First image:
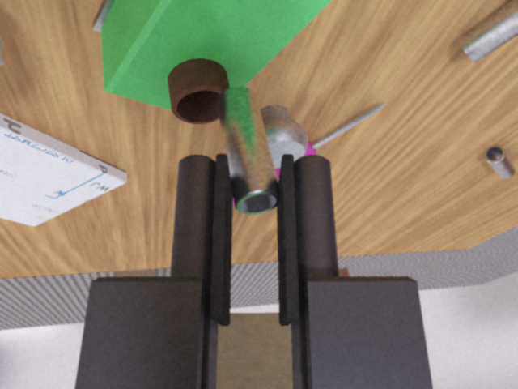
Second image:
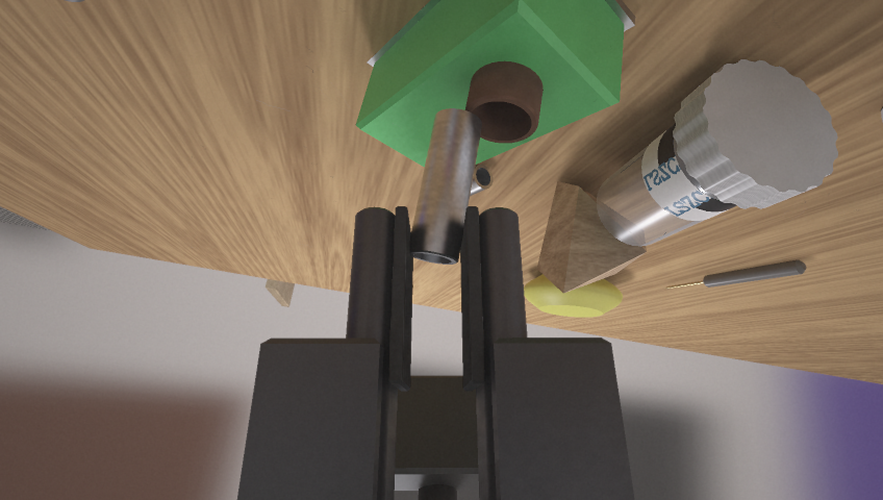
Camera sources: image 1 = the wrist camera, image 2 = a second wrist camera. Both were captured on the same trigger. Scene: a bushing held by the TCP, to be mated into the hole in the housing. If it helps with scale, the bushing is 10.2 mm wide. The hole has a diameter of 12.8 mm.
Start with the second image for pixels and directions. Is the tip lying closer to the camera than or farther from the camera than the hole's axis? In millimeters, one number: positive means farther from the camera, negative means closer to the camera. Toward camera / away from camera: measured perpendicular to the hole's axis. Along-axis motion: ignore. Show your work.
The second image: tip at [458, 122], hole at [500, 122]
The first image: tip at [236, 101], hole at [202, 107]
Let g be the gap along the axis, d the offset away from the second image's camera, and s the offset to the right in the second image
s ≈ -8.6 mm
In the second image it looks 1.1 mm out along the axis: 0.8 g + 0.6 d + 0.04 s = 1.1
In the first image it looks -0.2 mm out along the axis: 0.8 g - 0.59 d = -0.2
Solving: g = 0.8 mm, d = 1.4 mm
So: 1.4
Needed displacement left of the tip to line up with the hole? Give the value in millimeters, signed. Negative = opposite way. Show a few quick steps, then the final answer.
Tip at [458, 122], hole at [500, 122]
Gap along the axis ≈ 0.8 mm
Pushed straight in, it lands at [459, 119]
Its miss has a component of 41.3 px left
Scale that way ≈ 4.79 px/mm
Offset = 41.3 / 4.79 = 8.6 mm
So: -8.6
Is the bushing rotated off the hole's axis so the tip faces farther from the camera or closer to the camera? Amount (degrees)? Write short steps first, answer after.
Tip at [458, 122]
20 mm back along its center line: [441, 211]
If it were straight, that would be at [440, 206]
The difference has a component of 5.2 px farther from the camera
At about 2.13 px/mm, that's 5.2 / 2.13 = 2.4 mm
Its tail end leans asin(2.4 / 20) = 7° that way, so its tip points closer to the camera
So: 7° closer
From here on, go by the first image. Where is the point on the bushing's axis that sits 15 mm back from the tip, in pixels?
[247, 149]
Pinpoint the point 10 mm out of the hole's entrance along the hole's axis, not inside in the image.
[208, 141]
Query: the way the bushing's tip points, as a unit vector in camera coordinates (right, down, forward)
[-0.18, -0.85, 0.50]
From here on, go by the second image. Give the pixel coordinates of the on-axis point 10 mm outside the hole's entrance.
[493, 163]
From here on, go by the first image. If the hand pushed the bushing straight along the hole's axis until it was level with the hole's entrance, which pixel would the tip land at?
[236, 99]
